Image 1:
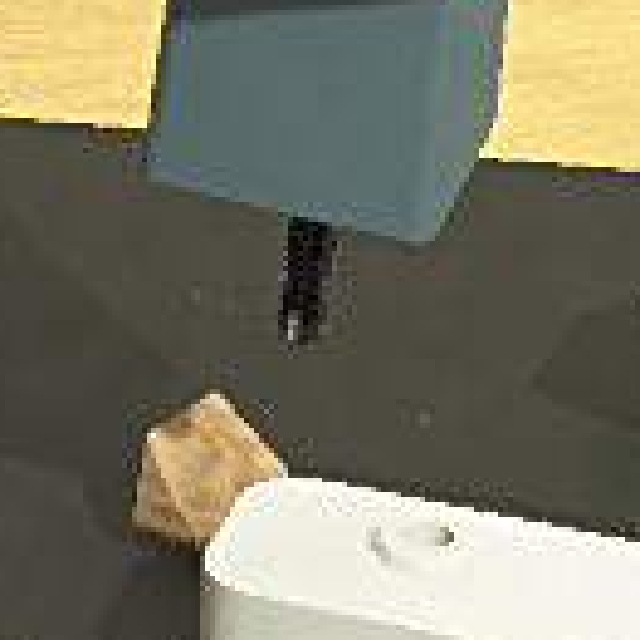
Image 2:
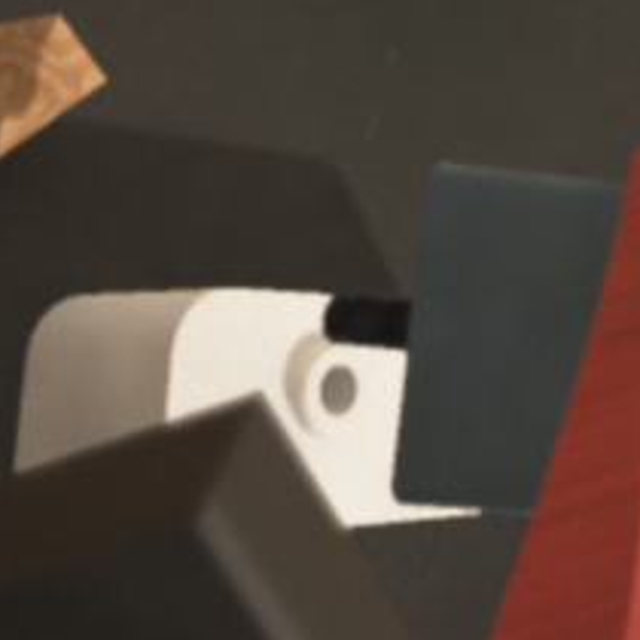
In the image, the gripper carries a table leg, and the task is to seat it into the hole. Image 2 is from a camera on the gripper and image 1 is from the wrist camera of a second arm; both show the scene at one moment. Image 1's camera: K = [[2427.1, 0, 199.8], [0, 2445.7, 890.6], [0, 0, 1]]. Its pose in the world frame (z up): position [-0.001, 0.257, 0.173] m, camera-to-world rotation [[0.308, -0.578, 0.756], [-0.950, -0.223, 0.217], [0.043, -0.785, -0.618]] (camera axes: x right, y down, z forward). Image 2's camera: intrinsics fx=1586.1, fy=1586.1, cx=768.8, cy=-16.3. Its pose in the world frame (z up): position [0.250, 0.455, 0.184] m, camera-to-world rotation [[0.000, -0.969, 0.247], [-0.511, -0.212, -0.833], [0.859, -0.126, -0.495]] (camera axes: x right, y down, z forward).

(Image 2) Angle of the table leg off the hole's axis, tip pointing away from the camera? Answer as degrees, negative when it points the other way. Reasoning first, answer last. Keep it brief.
Tip at (338,318)
30 mm back along its center line: (557,339)
If it were straight, that would be at (547,312)
The difference has a component of 11.7 px further from the camera
At about 6.0 px/mm, that's 11.7 / 6.0 = 2.0 mm
Its rear end leans asin(2.0 / 30) = 4° that way, so its tip points nearer to the camera
Answer: -4

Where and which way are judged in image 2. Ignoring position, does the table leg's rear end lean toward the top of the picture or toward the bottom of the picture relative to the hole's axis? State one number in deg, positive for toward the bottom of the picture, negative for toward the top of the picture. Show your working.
Tip at (338,318)
30 mm back along its center line: (557,339)
If it were straight, that would be at (547,312)
The difference has a component of 26.9 px toward the bottom of the picture
At about 9.81 px/mm, that's 26.9 / 9.81 = 2.7 mm
Its rear end leans asin(2.7 / 30) = 5° that way, so its tip points toward the top of the picture
Answer: 5

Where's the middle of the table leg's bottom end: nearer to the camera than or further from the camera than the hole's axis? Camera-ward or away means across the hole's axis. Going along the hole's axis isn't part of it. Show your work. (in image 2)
Image 2: tip at (338,318), hole at (338,390)
Image 1: tip at (300,332), hole at (426,534)
Let g be the gap along the axis, d the offset away from image 2's camera, and s the offset downward in image 2
s ≈ -8.4 mm
In image 2 it looks -0.6 mm out along the axis: 0.7 g + 0.71 d + 0.02 s = -0.6
In image 1 it looks -17.4 mm across the axis (right is positive): 0.99 d - 0.16 s = -17.4
Solving: g = 18.6 mm, d = -18.9 mm
Answer: Nearer

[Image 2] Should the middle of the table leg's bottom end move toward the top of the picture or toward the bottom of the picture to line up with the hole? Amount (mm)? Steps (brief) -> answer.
Tip at (338,318), hole at (338,390)
Gap along the axis ≈ 18.7 mm
Pushed straight in, it lands at (224,321)
Its miss has a component of 70.0 px toward the top of the picture
Scale that way ≈ 8.32 px/mm
Offset = 70.0 / 8.32 = 8.4 mm
Answer: Down, 8.4 mm
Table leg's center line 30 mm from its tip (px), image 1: (330,91)
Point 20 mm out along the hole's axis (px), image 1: (444,379)
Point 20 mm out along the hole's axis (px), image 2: (458,390)
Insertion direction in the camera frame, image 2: [-0.86, 0.13, 0.50]
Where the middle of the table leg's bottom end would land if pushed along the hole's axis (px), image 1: (290,474)

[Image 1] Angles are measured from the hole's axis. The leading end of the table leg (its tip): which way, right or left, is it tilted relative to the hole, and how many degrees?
Left, 3°

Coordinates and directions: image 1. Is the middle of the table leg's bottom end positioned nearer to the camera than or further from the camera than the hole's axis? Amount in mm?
Further, 11.9 mm
